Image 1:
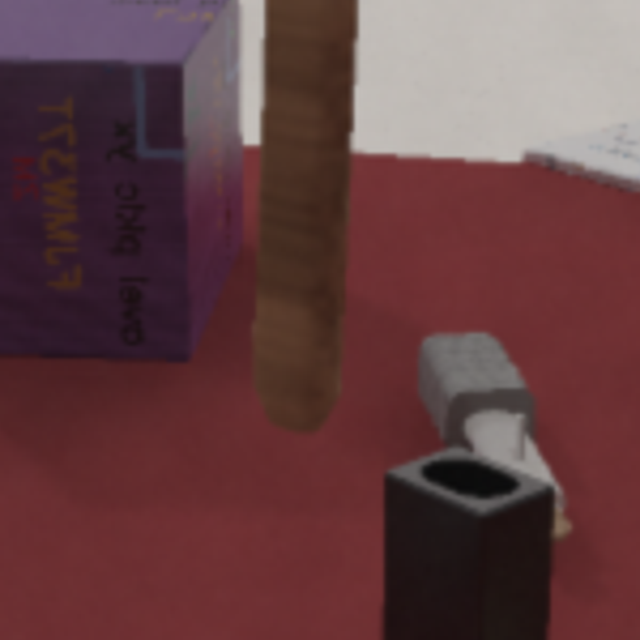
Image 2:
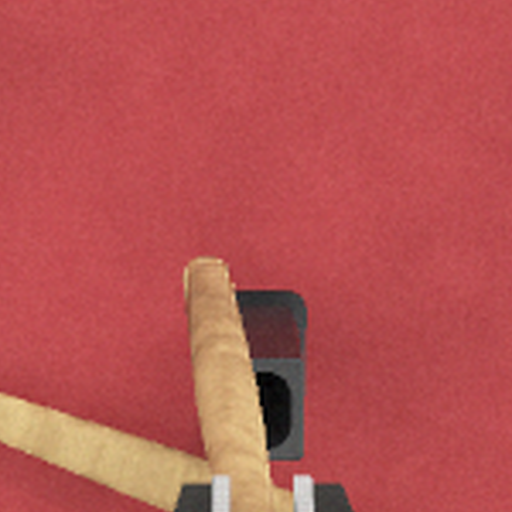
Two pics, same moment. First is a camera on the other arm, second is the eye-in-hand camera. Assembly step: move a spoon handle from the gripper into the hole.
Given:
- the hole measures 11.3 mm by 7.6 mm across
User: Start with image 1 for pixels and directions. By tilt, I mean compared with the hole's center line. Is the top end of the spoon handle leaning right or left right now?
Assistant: Right

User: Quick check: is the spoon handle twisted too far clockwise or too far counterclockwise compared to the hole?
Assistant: counterclockwise

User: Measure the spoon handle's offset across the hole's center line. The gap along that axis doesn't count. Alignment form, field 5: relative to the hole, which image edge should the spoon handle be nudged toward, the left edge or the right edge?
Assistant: Right edge

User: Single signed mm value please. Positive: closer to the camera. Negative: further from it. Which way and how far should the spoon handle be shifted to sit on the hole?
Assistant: 7.9

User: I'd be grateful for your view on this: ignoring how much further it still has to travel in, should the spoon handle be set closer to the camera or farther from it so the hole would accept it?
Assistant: closer
